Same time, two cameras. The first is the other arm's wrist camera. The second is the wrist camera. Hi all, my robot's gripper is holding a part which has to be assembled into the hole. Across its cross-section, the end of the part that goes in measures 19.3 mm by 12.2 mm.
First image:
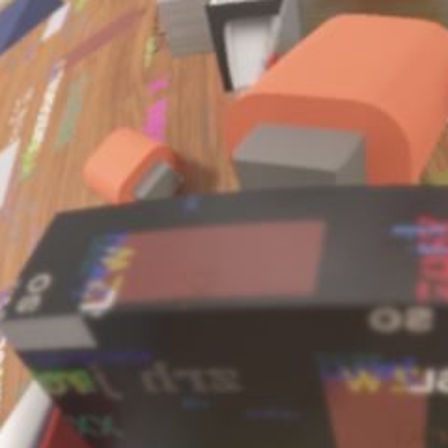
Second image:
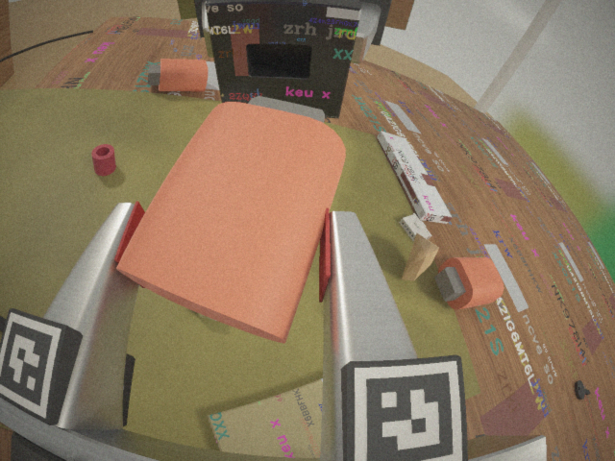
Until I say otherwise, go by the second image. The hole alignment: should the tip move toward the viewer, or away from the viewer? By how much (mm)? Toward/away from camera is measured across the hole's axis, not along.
Away, 2 mm
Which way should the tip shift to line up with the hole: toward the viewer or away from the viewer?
Away
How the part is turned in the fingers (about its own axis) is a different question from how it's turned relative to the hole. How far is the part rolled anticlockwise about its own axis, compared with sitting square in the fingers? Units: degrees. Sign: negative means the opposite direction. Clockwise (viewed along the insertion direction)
-0.1
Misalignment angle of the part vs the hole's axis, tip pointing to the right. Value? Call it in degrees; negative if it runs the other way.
15.8
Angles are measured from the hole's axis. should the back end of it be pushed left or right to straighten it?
right
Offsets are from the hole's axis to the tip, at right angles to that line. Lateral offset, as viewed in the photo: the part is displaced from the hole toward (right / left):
Right
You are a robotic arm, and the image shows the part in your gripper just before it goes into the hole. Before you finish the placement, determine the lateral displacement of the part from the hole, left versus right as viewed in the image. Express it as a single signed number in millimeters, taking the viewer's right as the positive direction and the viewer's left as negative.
+5 mm
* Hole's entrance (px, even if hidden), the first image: [298, 334]
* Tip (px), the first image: [286, 193]
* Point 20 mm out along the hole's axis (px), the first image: [315, 232]
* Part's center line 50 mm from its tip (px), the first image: [384, 69]
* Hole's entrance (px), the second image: [278, 61]
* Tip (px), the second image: [289, 117]
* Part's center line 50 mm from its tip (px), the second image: [203, 299]
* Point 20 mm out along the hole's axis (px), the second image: [272, 98]
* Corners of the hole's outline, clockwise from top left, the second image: [246, 44], [311, 46], [308, 79], [249, 76]
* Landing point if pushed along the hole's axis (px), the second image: [295, 59]
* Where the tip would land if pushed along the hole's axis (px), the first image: [252, 330]
